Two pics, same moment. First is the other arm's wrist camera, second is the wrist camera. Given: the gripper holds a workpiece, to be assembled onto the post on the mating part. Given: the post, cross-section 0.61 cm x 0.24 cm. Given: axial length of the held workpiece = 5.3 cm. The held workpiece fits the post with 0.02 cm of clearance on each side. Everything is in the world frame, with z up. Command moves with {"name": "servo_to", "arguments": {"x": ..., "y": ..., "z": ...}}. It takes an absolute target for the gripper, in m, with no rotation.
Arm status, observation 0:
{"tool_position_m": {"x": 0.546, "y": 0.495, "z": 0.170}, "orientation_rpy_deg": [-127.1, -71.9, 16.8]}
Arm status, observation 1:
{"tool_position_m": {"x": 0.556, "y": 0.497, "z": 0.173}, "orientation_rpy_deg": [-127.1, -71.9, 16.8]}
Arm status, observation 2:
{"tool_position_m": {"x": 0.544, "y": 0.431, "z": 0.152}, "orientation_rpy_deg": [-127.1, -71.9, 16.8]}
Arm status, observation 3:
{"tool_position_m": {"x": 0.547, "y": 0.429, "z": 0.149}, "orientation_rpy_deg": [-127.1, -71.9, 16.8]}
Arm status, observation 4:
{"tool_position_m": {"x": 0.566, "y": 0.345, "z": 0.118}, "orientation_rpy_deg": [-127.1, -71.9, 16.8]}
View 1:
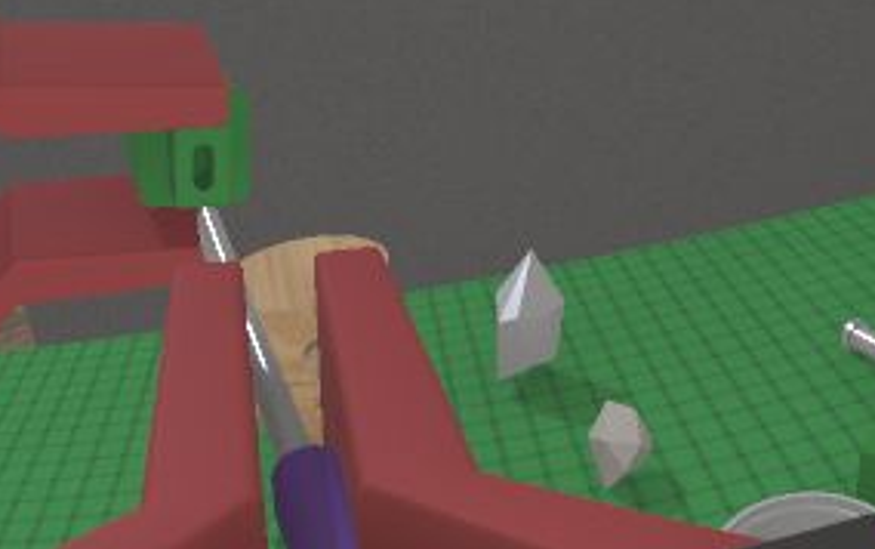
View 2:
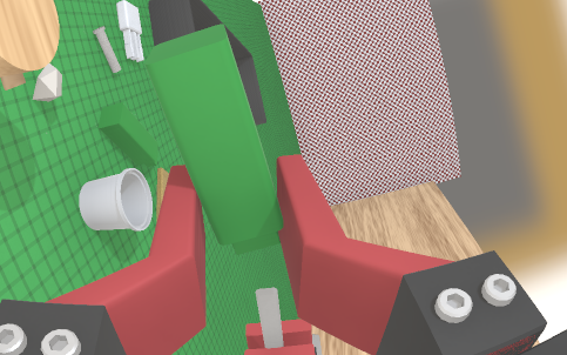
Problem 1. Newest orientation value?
[-127.1, -71.9, 16.8]

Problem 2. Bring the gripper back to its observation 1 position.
{"name": "servo_to", "arguments": {"x": 0.556, "y": 0.497, "z": 0.173}}
